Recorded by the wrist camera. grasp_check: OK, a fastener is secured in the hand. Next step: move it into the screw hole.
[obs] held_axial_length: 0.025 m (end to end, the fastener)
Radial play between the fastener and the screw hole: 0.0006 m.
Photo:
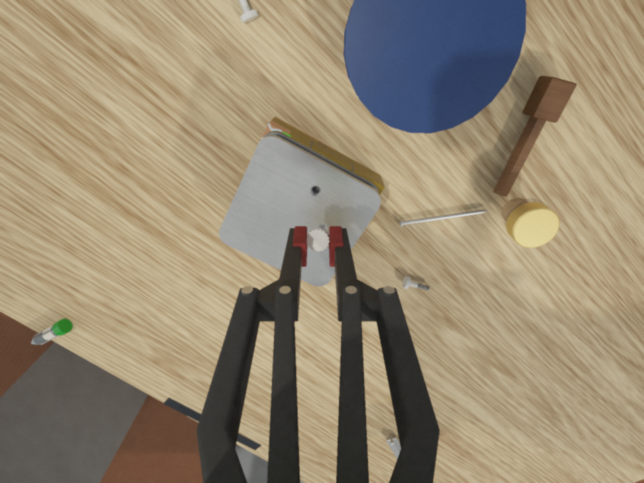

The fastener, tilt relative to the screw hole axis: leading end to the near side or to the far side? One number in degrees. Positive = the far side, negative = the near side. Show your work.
If it were straight, the fastener would be seen about 26° from end-on
It's seen about 16° from end-on
Its rear end leans 26 - 16 = 10° to the near side, so its leading end points to the far side
Answer: 10
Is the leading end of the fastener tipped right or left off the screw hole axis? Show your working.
Leading end at (322, 227)
20 mm back along its center line: (318, 237)
If it were straight, that would be at (321, 244)
The difference has a component of 3.4 px left
At about 1.89 px/mm, that's 3.4 / 1.89 = 1.8 mm
Its rear end leans asin(1.8 / 20) = 5° that way, so its leading end points right
Answer: right
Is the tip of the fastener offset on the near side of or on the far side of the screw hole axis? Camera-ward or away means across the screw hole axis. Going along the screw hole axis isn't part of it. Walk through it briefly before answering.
Leading end at (322, 227), screw hole at (315, 190)
Gap along the axis ≈ 56.8 mm
Pushed straight in, it lands at (325, 193)
Its miss has a component of 1.7 px to the far side
Scale that way ≈ 1.31 px/mm
Offset = 1.7 / 1.31 = 1.3 mm
Answer: far side
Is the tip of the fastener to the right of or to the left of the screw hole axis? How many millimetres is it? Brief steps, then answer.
Leading end at (322, 227), screw hole at (315, 190)
Gap along the axis ≈ 56.8 mm
Pushed straight in, it lands at (325, 193)
Its miss has a component of 10.1 px right
Scale that way ≈ 1.39 px/mm
Offset = 10.1 / 1.39 = 7.3 mm
Answer: right, 7.3 mm
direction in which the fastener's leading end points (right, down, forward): [0.12, -0.30, 0.95]
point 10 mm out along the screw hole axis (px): (314, 195)
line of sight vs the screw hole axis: 20°
